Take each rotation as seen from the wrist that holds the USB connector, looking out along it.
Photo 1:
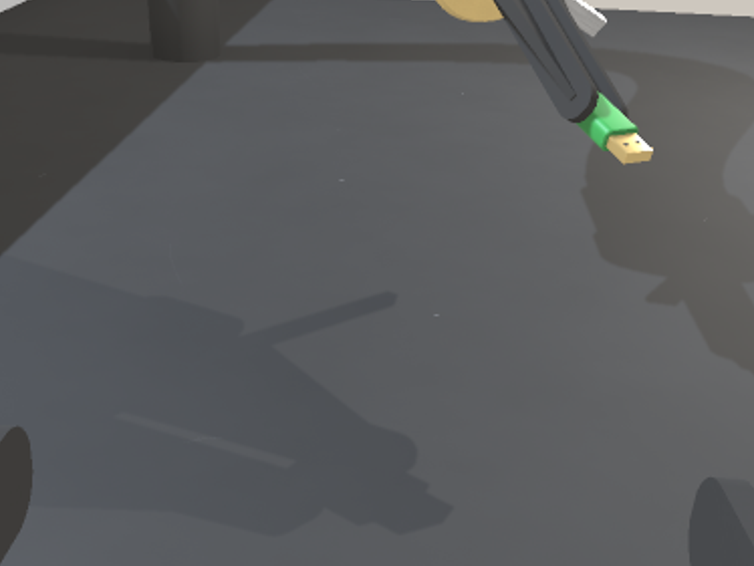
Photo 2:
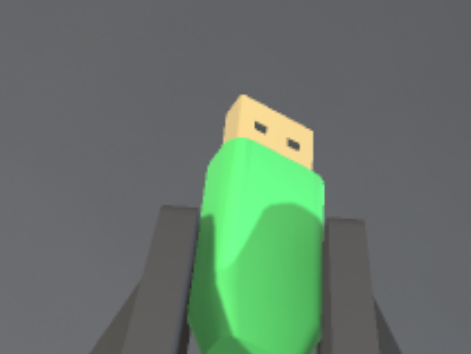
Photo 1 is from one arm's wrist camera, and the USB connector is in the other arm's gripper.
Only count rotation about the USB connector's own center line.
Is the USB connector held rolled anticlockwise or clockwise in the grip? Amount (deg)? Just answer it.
clockwise, 28°
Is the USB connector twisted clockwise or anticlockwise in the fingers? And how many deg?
clockwise, 28°
